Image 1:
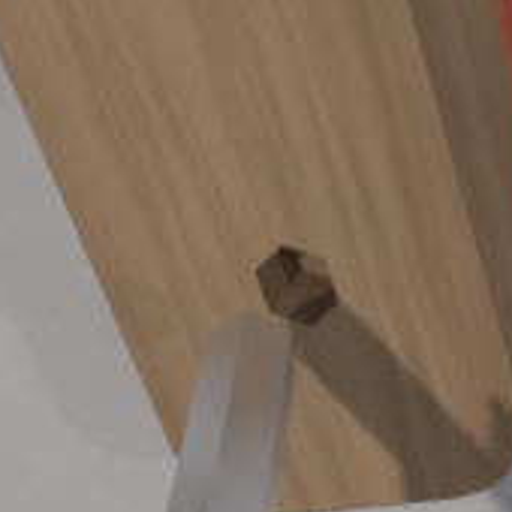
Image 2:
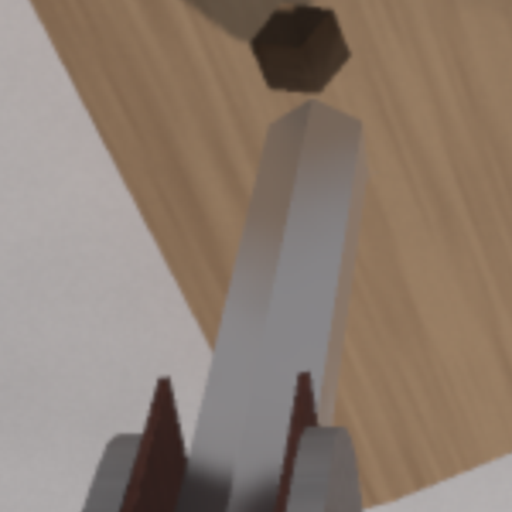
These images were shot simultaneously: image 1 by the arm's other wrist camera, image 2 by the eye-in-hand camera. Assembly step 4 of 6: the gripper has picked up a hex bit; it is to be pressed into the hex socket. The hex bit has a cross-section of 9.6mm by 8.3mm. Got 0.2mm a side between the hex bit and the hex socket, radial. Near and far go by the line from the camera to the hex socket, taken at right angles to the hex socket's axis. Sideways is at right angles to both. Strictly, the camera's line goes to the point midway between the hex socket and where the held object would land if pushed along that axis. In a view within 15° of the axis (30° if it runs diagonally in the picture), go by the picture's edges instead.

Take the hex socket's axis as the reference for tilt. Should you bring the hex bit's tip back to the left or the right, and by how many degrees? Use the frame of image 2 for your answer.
The left, 15°
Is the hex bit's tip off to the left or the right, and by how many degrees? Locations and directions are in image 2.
The right, 15°
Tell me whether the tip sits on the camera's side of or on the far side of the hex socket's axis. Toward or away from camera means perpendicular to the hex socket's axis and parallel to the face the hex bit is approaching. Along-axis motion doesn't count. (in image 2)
Far side
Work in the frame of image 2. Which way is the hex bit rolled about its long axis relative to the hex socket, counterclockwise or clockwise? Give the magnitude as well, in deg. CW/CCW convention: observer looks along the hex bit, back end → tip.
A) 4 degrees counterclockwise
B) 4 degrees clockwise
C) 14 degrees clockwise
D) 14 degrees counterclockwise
C
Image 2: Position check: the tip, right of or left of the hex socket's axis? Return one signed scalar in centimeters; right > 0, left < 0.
-0.16
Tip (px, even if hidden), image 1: (253, 350)
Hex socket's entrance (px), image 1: (297, 286)
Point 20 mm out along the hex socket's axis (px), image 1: (233, 374)
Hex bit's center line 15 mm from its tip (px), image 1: (239, 425)
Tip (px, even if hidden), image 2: (319, 144)
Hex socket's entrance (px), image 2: (300, 49)
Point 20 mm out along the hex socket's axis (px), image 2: (337, 141)
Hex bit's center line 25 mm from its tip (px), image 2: (290, 294)
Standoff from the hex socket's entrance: 1.73 cm
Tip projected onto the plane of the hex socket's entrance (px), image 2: (288, 65)
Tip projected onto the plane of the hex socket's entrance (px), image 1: (307, 275)
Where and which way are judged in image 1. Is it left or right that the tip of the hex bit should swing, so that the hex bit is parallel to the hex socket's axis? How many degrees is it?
12 degrees right
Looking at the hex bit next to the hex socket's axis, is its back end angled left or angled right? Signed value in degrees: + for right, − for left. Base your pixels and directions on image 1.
12
